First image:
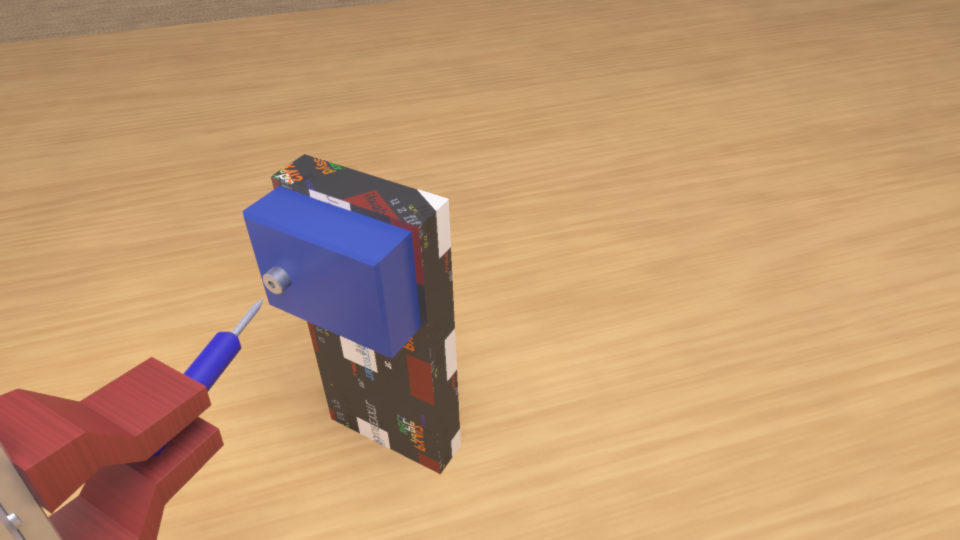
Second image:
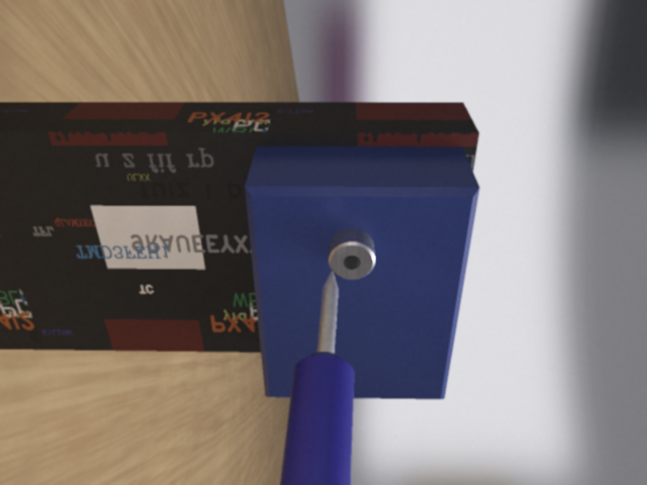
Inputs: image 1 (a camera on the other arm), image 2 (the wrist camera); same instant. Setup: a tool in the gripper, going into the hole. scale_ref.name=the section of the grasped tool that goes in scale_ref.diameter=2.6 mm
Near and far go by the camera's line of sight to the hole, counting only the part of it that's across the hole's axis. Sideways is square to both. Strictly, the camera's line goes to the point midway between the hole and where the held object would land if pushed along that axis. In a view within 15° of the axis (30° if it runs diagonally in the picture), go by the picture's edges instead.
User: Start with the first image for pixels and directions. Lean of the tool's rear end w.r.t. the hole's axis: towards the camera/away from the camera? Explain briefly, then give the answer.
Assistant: If it were straight, the tool would be seen about 63° from end-on
It's seen about 57° from end-on
Its rear end leans 63 - 57 = 6° towards the camera, so its tip points away from the camera
Final answer: towards
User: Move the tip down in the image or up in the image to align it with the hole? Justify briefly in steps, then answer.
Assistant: Tip at [262, 298], hole at [271, 284]
Gap along the axis ≈ 4.0 mm
Pushed straight in, it lands at [271, 291]
Its miss has a component of 5.3 px down in the image
Scale that way ≈ 3.1 px/mm
Offset = 5.3 / 3.1 = 1.7 mm
Final answer: up
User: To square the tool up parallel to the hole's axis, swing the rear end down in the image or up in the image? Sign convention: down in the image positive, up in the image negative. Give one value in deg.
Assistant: -10
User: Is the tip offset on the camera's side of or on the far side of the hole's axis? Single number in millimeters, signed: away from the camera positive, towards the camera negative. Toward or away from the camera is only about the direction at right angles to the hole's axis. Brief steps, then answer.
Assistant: The first image: tip at [262, 298], hole at [271, 284]
The second image: tip at [331, 271], hole at [351, 262]
Let g be the gap along the axis, d the offset away from the first image's camera, and s the offset downward in the first image
s ≈ 1.7 mm
In the first image it looks 5.0 mm out along the axis: 0.88 g + 0.47 d = 5.0
In the second image it looks 1.5 mm out along the axis: 0.59 g - 0.59 d + 0.55 s = 1.5
Solving: g = 4.0 mm, d = 3.1 mm
Final answer: 3.1
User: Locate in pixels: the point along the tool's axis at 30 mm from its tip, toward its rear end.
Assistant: [207, 367]
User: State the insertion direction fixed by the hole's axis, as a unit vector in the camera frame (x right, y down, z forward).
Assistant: [0.50, -0.56, 0.66]
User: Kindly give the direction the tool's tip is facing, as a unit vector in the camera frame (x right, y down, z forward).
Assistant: [0.31, -0.65, 0.70]
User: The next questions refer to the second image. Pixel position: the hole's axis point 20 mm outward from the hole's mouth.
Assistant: [354, 343]
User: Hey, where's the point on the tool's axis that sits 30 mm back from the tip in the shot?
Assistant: [318, 444]
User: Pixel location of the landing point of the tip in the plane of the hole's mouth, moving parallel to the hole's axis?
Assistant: [332, 257]
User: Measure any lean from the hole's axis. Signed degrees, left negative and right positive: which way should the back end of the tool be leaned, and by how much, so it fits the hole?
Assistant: +3°
